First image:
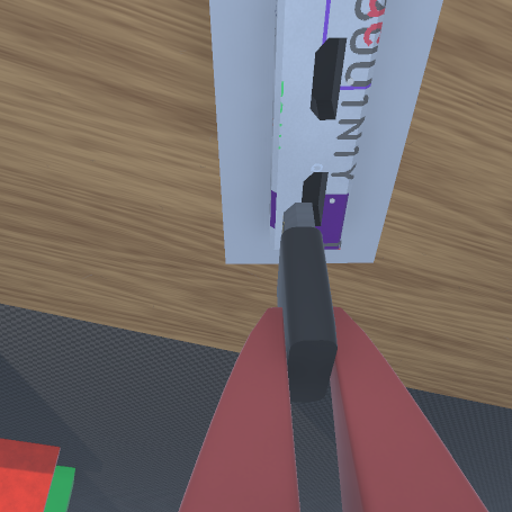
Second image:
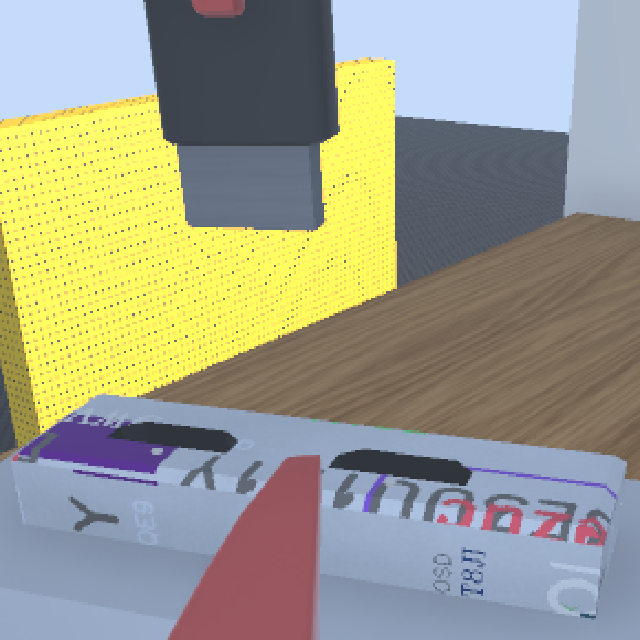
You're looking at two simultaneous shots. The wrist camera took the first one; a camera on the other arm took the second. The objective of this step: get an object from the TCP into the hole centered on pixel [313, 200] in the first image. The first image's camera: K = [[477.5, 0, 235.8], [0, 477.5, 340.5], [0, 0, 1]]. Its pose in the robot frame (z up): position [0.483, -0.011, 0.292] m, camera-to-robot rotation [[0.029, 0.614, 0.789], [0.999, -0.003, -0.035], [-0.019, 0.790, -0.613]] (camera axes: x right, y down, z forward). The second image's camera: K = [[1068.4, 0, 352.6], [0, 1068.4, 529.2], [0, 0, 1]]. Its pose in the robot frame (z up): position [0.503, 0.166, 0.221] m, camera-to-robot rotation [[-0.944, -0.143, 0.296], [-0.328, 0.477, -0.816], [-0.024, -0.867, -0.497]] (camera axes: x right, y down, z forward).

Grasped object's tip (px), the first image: x=294, y=233
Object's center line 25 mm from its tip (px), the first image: x=300, y=295
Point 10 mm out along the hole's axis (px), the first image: x=315, y=217
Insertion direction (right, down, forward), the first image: [0.02, -0.79, 0.61]
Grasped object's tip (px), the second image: x=259, y=223
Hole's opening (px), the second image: x=176, y=435
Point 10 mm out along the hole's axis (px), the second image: x=170, y=383
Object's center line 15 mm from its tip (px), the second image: x=249, y=128
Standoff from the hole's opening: 36.5 mm
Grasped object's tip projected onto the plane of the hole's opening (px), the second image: x=272, y=423
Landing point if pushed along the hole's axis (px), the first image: x=288, y=165
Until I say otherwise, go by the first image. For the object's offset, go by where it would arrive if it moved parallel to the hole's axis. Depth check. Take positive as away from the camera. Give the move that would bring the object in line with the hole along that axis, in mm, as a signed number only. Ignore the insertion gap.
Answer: +16.2
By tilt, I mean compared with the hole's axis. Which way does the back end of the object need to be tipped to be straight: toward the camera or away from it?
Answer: The back end needs to be tipped toward the camera.
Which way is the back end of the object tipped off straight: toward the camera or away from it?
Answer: The back end is tipped away from the camera.
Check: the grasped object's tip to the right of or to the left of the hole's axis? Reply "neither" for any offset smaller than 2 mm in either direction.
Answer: Left
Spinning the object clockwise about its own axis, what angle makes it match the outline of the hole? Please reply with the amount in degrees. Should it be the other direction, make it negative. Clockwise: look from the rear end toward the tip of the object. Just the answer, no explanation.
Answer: -1
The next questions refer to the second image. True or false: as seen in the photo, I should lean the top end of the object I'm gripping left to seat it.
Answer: False
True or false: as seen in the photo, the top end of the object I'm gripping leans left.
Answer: True
